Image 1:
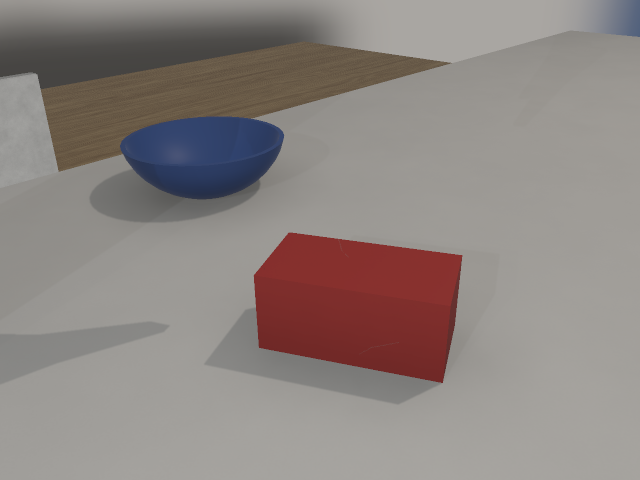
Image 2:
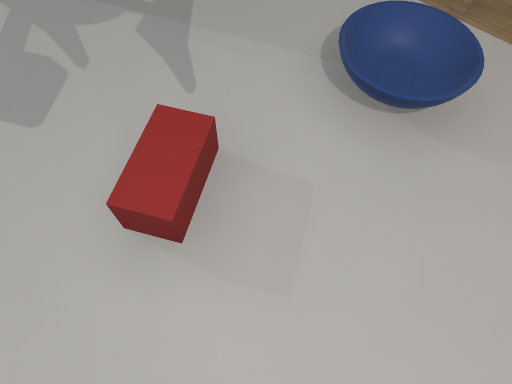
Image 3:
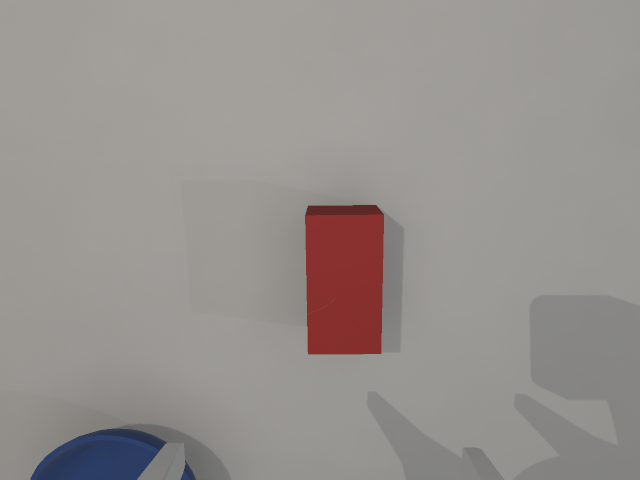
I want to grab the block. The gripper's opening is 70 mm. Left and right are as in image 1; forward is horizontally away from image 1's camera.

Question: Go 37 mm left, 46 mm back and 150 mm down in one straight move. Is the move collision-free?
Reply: No
